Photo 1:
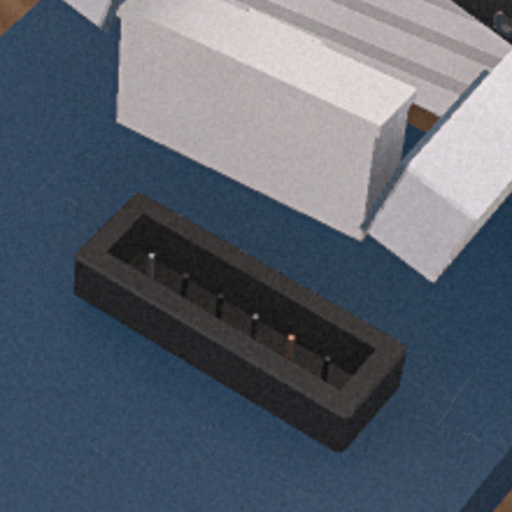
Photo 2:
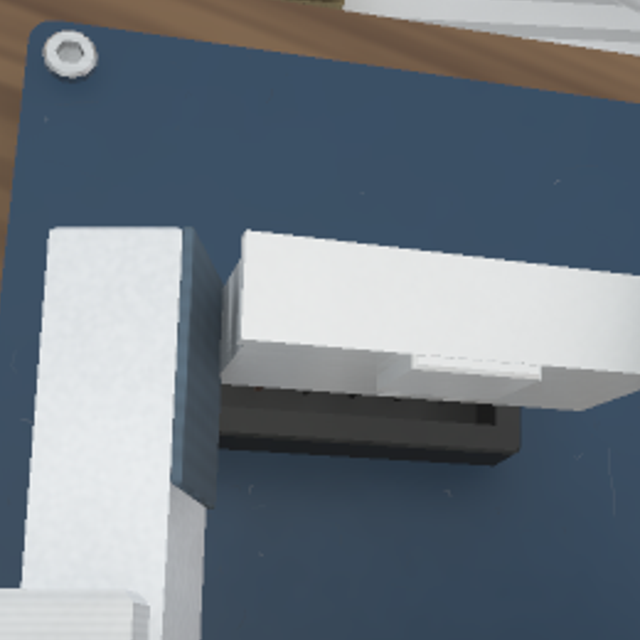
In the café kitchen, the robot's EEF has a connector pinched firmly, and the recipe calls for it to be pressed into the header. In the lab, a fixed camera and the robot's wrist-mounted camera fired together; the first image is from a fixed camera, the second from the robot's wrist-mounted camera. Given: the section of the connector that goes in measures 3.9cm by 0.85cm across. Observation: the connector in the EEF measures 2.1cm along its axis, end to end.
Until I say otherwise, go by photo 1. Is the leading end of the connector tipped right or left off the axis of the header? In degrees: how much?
Right, 2°
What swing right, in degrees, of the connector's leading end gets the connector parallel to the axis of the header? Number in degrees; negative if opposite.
-2
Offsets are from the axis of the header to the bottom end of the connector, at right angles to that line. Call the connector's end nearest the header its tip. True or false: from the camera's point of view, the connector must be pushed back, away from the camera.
False
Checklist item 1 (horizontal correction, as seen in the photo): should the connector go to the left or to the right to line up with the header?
Right
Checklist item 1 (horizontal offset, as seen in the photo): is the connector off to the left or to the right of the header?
Left
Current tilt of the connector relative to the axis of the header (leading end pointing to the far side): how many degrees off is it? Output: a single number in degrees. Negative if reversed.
-5
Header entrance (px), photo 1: [239, 299]
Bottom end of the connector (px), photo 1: [252, 164]
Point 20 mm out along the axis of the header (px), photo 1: [251, 206]
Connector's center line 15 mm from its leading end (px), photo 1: [260, 80]
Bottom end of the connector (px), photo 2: [406, 357]
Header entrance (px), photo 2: [340, 377]
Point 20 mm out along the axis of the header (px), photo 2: [374, 329]
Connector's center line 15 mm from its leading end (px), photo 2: [455, 324]
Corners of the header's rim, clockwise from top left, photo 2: [176, 326], [495, 354], [496, 425], [170, 402]
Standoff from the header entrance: 0.0233 m
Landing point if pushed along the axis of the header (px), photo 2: [361, 408]
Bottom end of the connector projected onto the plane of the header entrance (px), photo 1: [238, 274]
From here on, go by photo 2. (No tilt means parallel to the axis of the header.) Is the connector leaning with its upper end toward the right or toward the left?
Its upper end is leaning toward the right.
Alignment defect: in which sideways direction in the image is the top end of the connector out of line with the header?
Right
